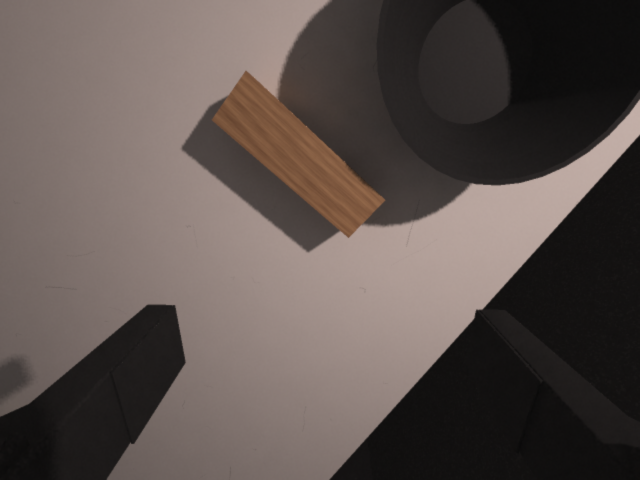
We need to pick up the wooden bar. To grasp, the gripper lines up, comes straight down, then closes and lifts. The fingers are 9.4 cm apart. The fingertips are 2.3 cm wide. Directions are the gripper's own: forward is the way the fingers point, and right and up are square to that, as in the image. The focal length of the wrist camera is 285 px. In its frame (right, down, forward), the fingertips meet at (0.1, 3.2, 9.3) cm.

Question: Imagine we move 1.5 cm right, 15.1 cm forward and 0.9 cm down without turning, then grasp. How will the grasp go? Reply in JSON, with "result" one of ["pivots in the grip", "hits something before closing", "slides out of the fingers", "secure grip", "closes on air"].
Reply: {"result": "slides out of the fingers"}

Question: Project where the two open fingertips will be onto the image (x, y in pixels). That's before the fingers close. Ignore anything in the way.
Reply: (286, 229) and (399, 230)

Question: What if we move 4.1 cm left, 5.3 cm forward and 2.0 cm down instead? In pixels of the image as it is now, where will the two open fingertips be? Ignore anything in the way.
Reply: (158, 301) and (335, 304)
